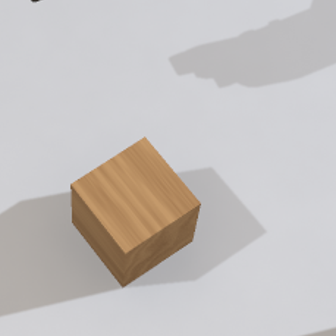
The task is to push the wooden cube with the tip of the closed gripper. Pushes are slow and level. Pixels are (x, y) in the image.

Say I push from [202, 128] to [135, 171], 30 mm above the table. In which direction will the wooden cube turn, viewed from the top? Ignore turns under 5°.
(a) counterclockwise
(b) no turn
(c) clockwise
a
